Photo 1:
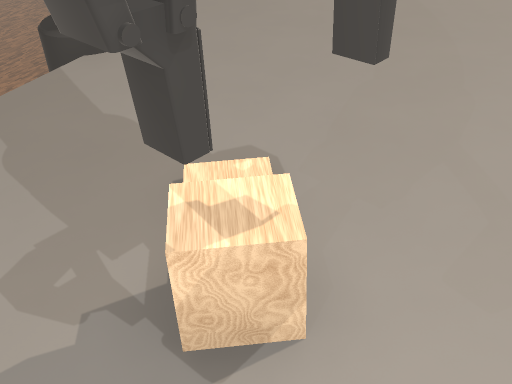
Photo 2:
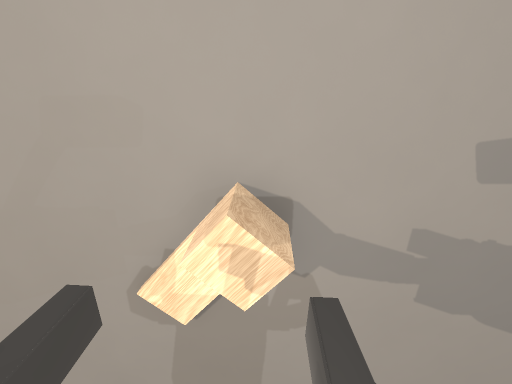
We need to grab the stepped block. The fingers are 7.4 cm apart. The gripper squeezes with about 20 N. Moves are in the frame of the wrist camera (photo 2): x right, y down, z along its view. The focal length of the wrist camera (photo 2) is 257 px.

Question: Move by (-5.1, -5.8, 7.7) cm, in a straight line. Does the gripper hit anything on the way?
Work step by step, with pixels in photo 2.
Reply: Path of the gripper's tip: (201, 311) to (148, 167)
Height above the table: 10.2 cm to 1.2 cm
After 6.1 cm, a finger hits the stepped block at (235, 227).
Answer: Yes

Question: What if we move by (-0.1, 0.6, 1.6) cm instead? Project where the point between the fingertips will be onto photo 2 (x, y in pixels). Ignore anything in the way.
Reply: (206, 307)

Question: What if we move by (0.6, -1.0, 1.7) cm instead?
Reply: (224, 269)
